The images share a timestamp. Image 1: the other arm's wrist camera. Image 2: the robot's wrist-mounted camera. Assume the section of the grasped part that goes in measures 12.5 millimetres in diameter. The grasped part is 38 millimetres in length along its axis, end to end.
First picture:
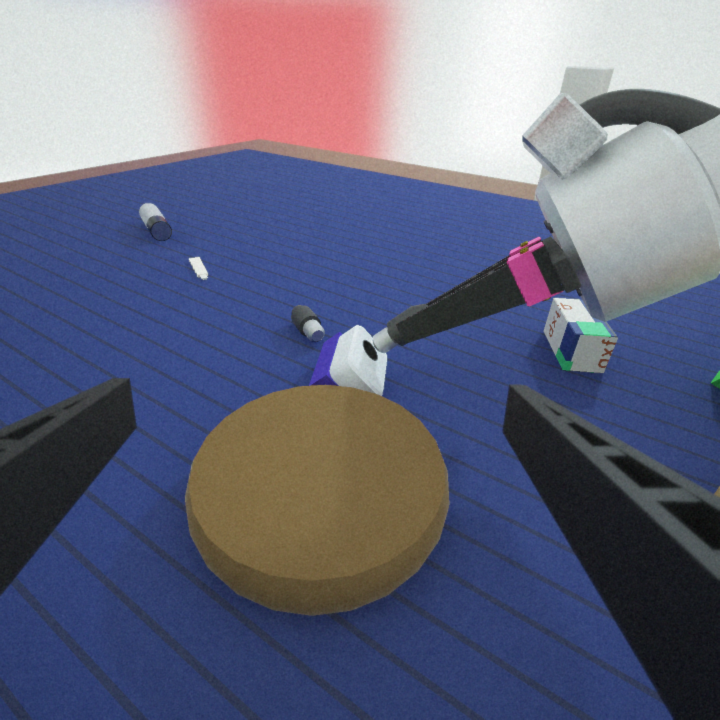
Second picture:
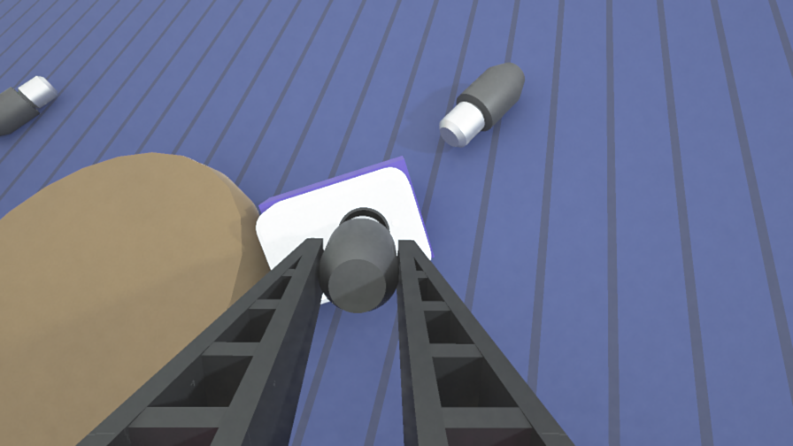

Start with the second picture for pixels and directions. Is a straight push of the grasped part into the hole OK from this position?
Yes. It's lined up and straight, so guide it straight in.
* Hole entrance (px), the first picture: [370, 350]
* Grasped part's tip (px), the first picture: [377, 345]
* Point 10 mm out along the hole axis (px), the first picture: [383, 341]
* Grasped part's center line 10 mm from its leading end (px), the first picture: [390, 337]
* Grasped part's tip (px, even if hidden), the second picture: [363, 237]
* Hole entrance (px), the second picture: [364, 232]
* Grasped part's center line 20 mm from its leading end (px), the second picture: [360, 259]
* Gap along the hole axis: 5 mm
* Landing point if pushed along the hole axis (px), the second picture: [363, 232]
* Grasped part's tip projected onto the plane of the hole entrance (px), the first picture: [370, 350]
